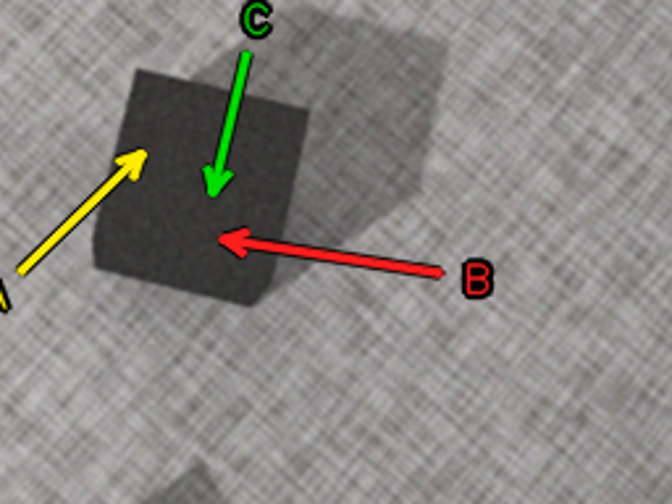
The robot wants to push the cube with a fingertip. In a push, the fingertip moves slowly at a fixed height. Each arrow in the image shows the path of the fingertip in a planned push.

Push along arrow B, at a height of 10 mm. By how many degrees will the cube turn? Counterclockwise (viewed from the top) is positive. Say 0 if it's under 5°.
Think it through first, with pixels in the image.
The push goes from (439, 272) to (223, 239).
In the image, it goes mostly left.
The center of mass is at (196, 193). Projected to the push's height, it's at (193, 204).
The push's line passes below the center of mass.
Pushing left, below the center of mass, turns it clockwise.
Answer: -22
